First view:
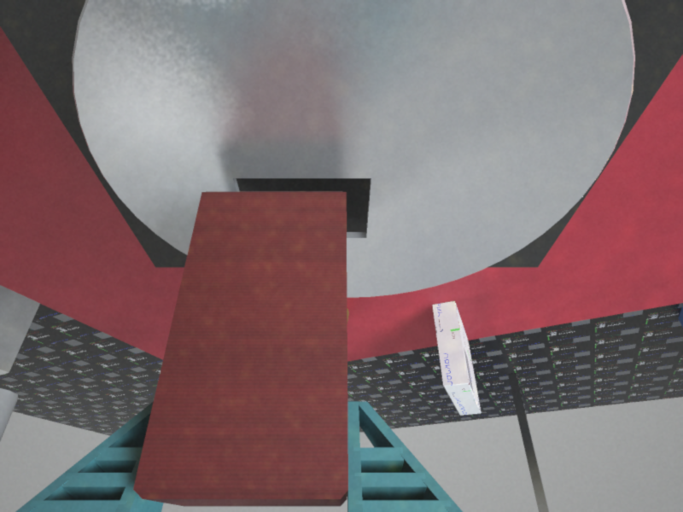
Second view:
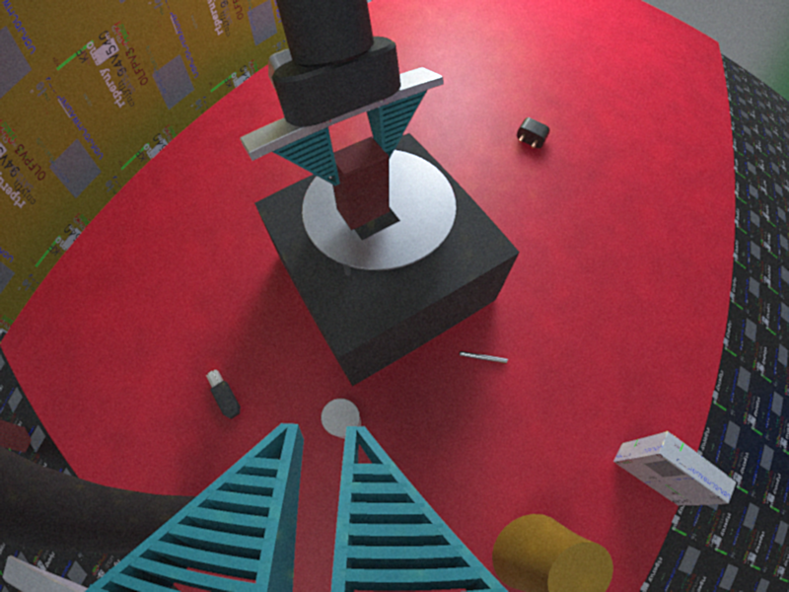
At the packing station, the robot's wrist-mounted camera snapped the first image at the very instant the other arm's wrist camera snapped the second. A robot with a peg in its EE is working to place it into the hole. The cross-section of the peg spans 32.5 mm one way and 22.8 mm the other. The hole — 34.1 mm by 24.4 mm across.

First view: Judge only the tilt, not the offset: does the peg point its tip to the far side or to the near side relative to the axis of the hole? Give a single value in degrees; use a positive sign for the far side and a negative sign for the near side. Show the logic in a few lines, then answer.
If it were straight, the peg would be seen about 51° from end-on
It's seen about 53° from end-on
Its rear end leans 53 - 51 = 2° to the far side, so its tip points to the near side
Answer: -2
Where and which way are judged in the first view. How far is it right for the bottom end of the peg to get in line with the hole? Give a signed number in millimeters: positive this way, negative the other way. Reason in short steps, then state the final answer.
Tip at (280, 218), hole at (305, 210)
Gap along the axis ≈ 7.6 mm
Pushed straight in, it lands at (282, 196)
Its miss has a component of 23.7 px left
Scale that way ≈ 3.82 px/mm
Offset = 23.7 / 3.82 = 6.2 mm
Answer: 6.2
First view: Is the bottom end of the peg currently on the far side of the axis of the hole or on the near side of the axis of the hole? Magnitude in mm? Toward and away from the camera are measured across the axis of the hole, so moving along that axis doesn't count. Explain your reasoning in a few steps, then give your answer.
The first view: tip at (280, 218), hole at (305, 210)
The second view: tip at (362, 211), hole at (373, 219)
Let g be the gap along the axis, d the offset away from the first view's camera, and s the offset to the right in the first view
s ≈ -6.2 mm
In the first view it looks 2.4 mm out along the axis: 0.76 g + 0.65 d + 0.02 s = 2.4
In the second view it looks 6.8 mm out along the axis: 0.6 g - 0.76 d + 0.25 s = 6.8
Solving: g = 7.6 mm, d = -5.0 mm
Answer: near side, 5.0 mm
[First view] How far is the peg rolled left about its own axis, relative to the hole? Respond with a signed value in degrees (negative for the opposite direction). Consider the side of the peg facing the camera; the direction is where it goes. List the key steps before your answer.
Across its tip, its midline runs from (219, 218) to (340, 218)
Matched to the hole, that would run from (219, 218) to (340, 218)
So it's rolled about 0°
Answer: 0
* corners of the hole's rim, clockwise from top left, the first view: (232, 178), (371, 178), (366, 238), (250, 238)
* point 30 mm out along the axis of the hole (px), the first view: (299, 310)
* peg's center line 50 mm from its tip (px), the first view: (259, 432)
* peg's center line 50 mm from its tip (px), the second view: (358, 166)
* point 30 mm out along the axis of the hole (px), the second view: (371, 194)
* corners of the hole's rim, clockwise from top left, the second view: (346, 218), (384, 200), (401, 220), (361, 240)
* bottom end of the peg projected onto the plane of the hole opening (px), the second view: (363, 217)
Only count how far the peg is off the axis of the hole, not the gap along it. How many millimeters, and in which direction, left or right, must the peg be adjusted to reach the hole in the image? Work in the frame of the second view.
7.4 mm, right
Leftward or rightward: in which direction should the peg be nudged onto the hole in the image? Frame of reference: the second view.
Rightward
